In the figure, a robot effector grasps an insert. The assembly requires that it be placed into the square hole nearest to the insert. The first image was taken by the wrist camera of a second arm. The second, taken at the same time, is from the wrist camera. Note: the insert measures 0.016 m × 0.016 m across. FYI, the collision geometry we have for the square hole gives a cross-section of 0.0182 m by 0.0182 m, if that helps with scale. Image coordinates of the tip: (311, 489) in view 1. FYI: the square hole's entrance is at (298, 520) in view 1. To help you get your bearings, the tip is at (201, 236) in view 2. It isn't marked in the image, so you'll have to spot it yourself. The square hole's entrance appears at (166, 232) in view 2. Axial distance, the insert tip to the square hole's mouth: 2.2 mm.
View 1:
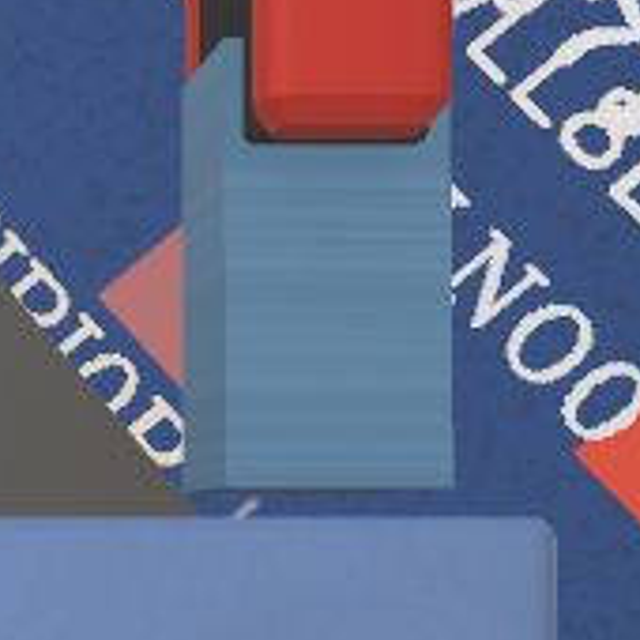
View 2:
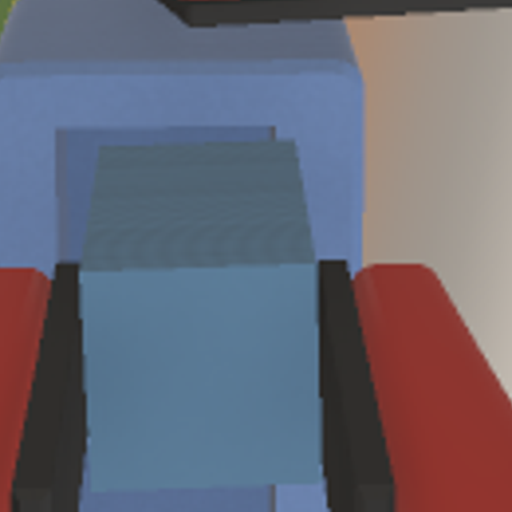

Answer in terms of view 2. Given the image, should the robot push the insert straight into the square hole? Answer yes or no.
No. Shift the insert 3 mm left. Then guide it straight in.
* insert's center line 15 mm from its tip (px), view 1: (310, 287)
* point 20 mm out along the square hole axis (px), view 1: (297, 255)
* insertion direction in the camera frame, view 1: [0.00, 1.00, -0.03]
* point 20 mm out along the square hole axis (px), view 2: (162, 315)
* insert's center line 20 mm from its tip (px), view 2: (201, 320)
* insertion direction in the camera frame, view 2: [-0.01, -0.24, 0.97]
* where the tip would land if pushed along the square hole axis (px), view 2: (201, 228)
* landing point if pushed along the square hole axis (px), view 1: (311, 519)

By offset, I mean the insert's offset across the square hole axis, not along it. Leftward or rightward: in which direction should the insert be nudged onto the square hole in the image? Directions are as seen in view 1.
Leftward
